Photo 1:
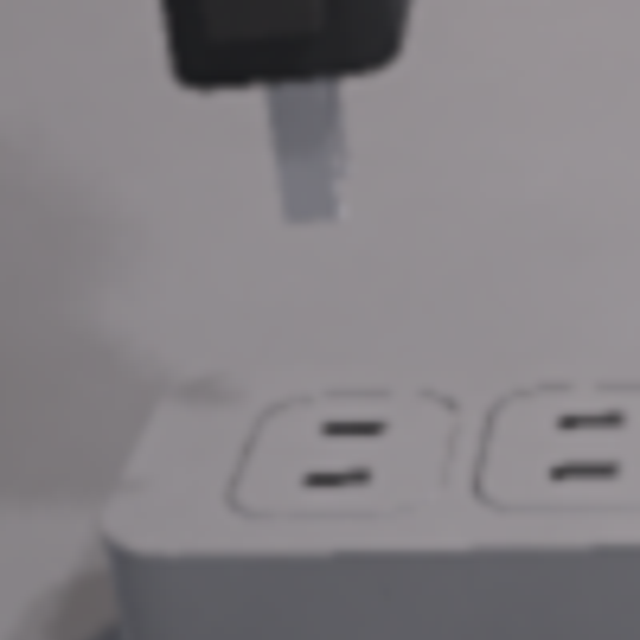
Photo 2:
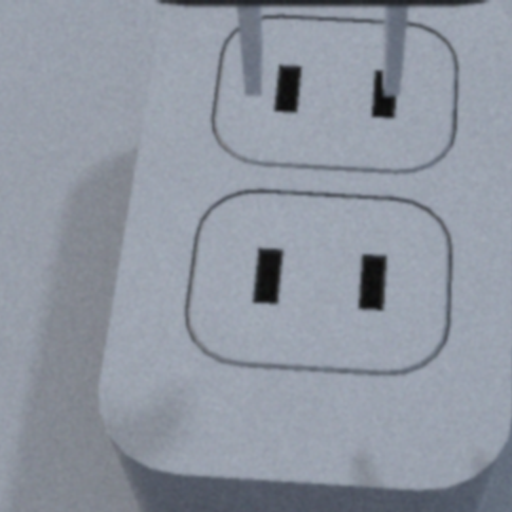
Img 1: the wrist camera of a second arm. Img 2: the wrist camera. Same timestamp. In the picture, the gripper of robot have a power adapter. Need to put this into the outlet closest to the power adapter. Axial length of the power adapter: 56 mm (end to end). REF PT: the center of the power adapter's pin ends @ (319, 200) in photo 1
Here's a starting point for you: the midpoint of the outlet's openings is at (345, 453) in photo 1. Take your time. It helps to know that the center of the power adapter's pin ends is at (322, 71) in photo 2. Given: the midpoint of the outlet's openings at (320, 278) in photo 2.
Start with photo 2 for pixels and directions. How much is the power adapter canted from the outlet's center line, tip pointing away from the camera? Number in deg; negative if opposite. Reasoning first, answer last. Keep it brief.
If it were straight, the power adapter would be seen about 44° from end-on
It's seen about 43° from end-on
Its top leans 44 - 43 = 1° towards the camera, so its tip points away from the camera
=> 1
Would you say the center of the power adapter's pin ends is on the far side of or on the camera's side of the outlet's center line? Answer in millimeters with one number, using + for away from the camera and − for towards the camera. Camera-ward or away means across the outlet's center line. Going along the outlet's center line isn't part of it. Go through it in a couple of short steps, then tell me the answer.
Photo 2: tip at (322, 71), outlet at (320, 278)
Photo 1: tip at (319, 200), outlet at (345, 453)
Let g be the gap along the axis, d the offset away from photo 2's camera, and s the offset to the right in photo 2
s ≈ 0.3 mm
In photo 2 it looks 18.8 mm out along the axis: 0.56 g + 0.83 d = 18.8
In photo 1 it looks 28.8 mm out along the axis: 0.89 g - 0.07 d - 0.45 s = 28.8
Solving: g = 32.6 mm, d = 0.7 mm
=> 0.7
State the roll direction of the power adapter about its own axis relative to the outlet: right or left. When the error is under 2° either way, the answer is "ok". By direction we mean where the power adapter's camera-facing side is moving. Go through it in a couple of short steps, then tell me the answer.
Across its tip, its midline runs from (246, 71) to (398, 71)
Matched to the outlet, that would run from (246, 67) to (398, 76)
So it's rolled about 4° right
=> right
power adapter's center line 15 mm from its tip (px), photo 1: (301, 75)
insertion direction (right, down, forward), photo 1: [0.10, 0.90, 0.43]
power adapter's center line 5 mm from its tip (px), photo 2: (322, 30)
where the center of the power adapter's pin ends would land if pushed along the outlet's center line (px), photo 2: (322, 273)
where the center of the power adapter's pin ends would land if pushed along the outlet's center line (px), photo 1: (352, 453)
